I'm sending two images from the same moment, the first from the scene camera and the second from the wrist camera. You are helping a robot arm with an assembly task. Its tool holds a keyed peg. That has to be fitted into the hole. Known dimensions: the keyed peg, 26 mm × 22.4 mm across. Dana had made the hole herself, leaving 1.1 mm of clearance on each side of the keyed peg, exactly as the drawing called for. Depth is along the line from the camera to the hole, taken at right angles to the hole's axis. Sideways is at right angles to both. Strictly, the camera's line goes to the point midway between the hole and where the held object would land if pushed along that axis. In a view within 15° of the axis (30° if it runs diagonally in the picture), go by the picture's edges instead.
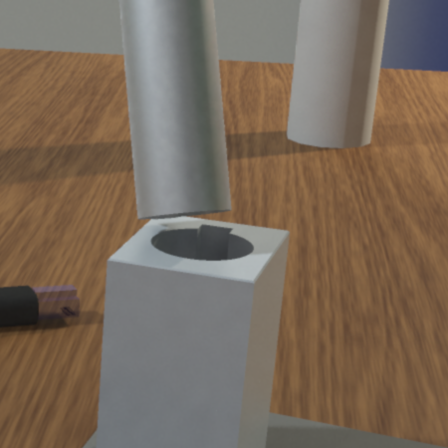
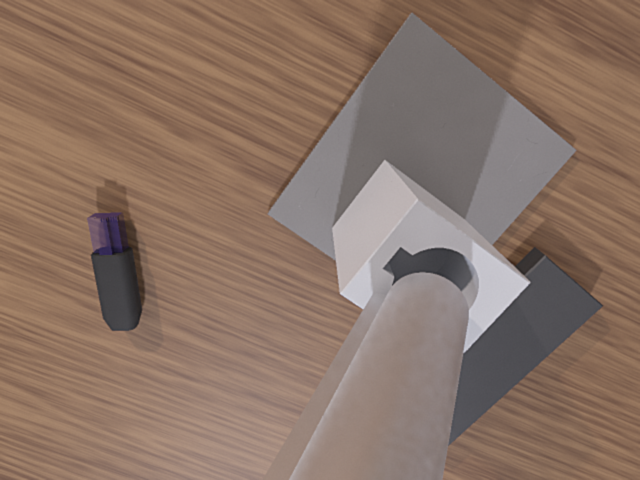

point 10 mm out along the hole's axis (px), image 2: (444, 304)
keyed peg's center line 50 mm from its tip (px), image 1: (166, 9)
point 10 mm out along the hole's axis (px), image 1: (205, 204)
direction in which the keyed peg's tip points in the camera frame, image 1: [0.09, 1.00, 0.00]
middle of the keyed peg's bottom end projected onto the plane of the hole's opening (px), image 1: (182, 239)

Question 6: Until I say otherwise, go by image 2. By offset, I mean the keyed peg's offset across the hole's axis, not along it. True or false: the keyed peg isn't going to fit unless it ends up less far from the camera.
True
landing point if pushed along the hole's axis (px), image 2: (421, 300)

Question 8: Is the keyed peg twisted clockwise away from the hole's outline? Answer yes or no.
No

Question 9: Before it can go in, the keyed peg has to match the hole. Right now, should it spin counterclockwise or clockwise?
clockwise
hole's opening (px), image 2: (435, 288)
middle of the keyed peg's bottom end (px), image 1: (184, 214)
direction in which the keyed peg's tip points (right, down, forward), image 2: [0.35, -0.33, 0.88]
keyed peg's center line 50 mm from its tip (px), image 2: (382, 438)
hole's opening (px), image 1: (202, 244)
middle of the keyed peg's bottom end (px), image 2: (426, 310)

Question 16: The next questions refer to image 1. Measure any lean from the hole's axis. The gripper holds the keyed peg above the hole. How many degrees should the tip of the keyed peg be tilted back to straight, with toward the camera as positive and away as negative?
-19°
